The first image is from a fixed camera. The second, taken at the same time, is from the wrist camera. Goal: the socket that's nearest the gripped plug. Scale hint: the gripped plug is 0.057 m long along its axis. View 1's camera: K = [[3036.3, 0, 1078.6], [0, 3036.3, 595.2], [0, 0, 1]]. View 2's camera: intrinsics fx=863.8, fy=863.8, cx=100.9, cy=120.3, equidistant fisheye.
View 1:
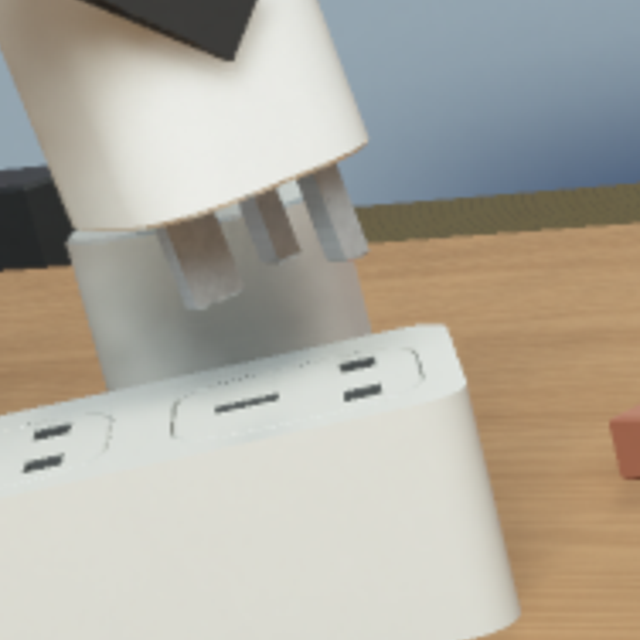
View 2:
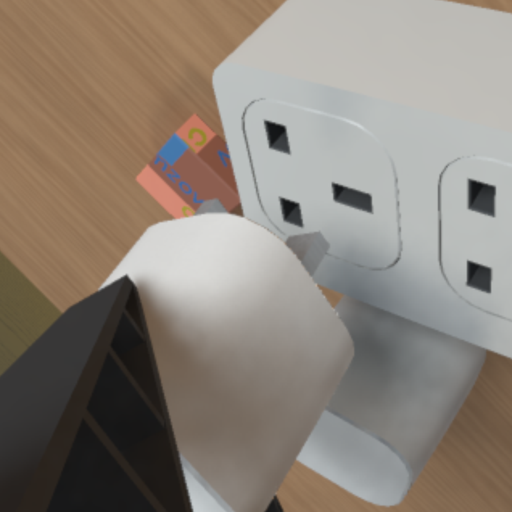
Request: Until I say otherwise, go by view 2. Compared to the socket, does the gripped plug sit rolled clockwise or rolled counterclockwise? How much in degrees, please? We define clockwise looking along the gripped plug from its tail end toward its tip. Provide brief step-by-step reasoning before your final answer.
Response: Across its tip, its midline runs from (244, 191) to (317, 292)
Matched to the socket, that would run from (272, 191) to (290, 289)
So it's rolled about 27° counterclockwise
So: Counterclockwise, 27°

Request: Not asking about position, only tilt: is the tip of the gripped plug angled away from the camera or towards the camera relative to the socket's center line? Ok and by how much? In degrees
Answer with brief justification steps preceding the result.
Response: Tip at (282, 243)
30 mm back along its center line: (208, 355)
If it were straight, that would be at (192, 349)
The difference has a component of 4.5 px towards the camera
At about 2.14 px/mm, that's 4.5 / 2.14 = 2.1 mm
Its tail end leans asin(2.1 / 30) = 4° that way, so its tip points away from the camera
So: Away, 4°

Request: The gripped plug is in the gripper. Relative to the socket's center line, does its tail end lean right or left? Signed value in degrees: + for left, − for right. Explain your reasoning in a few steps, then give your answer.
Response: Tip at (282, 243)
30 mm back along its center line: (208, 355)
If it were straight, that would be at (192, 349)
The difference has a component of 15.4 px right
At about 5.42 px/mm, that's 15.4 / 5.42 = 2.8 mm
Its tail end leans asin(2.8 / 30) = 5° that way, so its tip points left
So: -5

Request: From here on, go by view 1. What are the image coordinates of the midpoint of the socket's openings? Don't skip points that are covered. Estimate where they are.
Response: (297, 392)

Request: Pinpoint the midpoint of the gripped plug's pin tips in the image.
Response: (260, 282)

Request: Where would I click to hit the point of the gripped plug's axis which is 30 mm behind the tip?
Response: (184, 89)

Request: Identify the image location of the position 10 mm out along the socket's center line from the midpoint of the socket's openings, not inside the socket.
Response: (280, 328)

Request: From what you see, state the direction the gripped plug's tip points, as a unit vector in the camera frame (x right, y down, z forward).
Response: [0.28, 0.90, 0.33]

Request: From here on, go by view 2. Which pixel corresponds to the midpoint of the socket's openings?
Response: (321, 188)

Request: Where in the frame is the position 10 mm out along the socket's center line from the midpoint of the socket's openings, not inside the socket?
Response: (296, 218)

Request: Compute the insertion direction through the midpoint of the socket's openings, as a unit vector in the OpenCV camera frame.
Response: [0.65, -0.58, 0.49]

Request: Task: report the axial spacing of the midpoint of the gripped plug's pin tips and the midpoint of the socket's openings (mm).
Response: 17.3 mm

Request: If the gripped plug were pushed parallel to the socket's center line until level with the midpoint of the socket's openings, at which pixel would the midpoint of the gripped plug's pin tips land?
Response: (326, 189)

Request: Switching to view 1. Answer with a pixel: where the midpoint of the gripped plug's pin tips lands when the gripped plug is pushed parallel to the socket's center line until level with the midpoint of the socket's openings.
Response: (289, 393)

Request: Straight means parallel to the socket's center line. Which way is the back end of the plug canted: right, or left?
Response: It's canted left.
